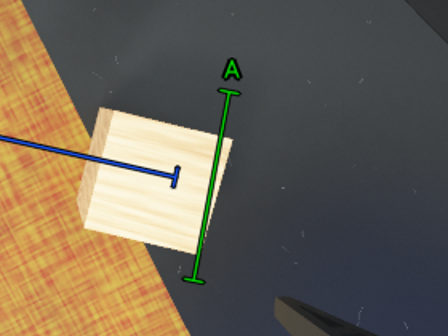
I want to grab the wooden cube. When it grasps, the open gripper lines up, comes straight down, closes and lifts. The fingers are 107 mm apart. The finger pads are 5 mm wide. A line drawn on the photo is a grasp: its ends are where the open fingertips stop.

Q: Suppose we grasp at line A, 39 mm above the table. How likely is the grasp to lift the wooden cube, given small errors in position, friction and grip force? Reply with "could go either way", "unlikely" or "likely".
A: unlikely
